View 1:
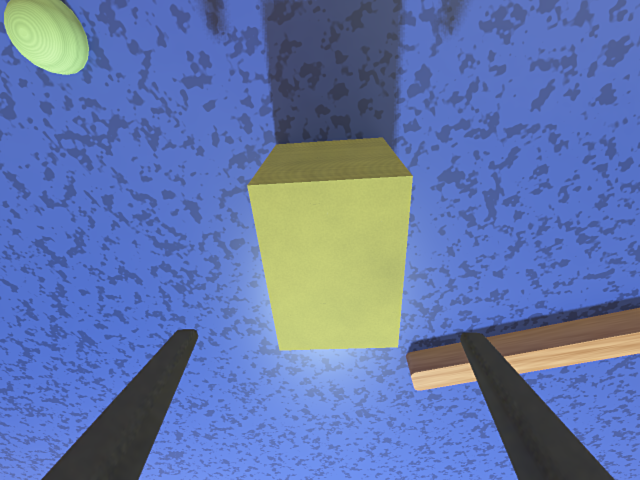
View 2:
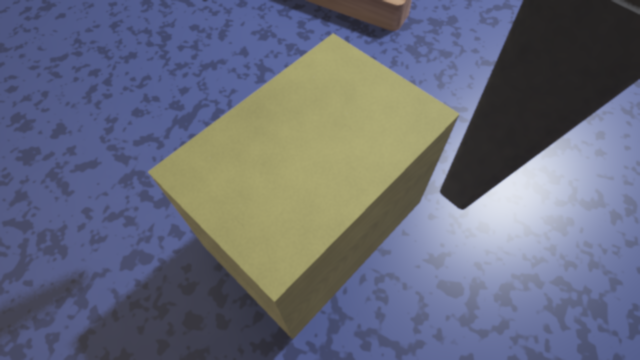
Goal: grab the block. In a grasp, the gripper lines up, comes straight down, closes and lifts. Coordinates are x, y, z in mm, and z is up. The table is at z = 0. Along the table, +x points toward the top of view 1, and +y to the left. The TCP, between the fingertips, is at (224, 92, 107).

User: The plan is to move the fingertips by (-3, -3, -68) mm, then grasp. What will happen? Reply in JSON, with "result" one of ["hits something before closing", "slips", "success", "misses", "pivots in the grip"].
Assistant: {"result": "success"}

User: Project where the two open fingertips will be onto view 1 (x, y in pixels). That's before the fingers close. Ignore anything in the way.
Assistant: (249, 245) and (417, 245)

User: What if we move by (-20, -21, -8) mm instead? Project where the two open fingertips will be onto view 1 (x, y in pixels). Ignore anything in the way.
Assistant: (265, 354) and (494, 358)

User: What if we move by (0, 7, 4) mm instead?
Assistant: (174, 342) and (445, 346)

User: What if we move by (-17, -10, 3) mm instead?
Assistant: (230, 372) and (480, 376)

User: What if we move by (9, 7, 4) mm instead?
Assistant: (166, 323) and (449, 327)

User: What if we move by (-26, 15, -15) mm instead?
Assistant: (189, 349) and (399, 352)

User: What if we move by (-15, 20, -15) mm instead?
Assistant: (172, 331) and (392, 334)

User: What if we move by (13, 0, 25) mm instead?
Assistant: (153, 370) and (508, 375)
